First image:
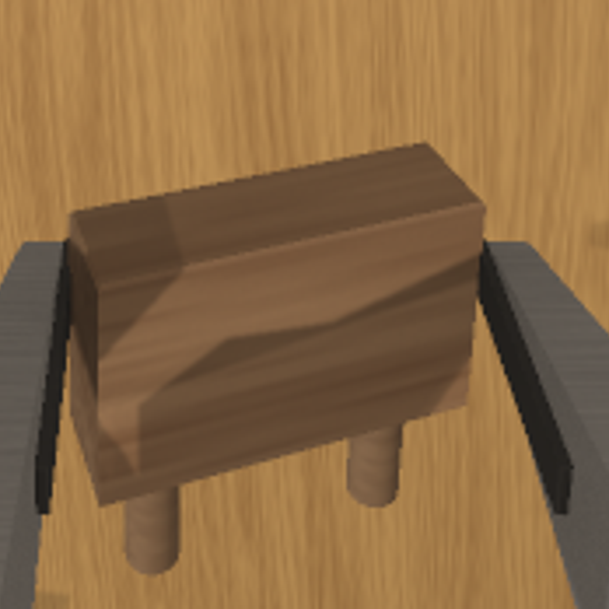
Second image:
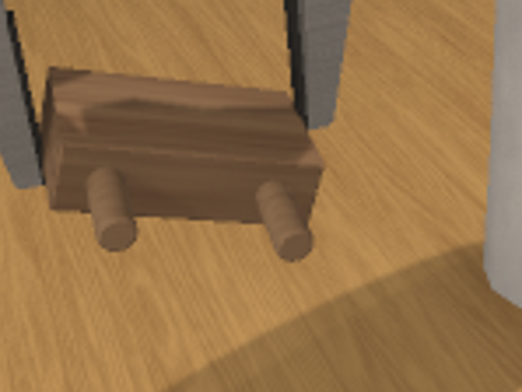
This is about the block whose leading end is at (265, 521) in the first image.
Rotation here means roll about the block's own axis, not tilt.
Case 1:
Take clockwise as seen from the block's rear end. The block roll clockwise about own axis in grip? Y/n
no
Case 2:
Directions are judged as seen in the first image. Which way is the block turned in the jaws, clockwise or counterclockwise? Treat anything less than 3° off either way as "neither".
counterclockwise
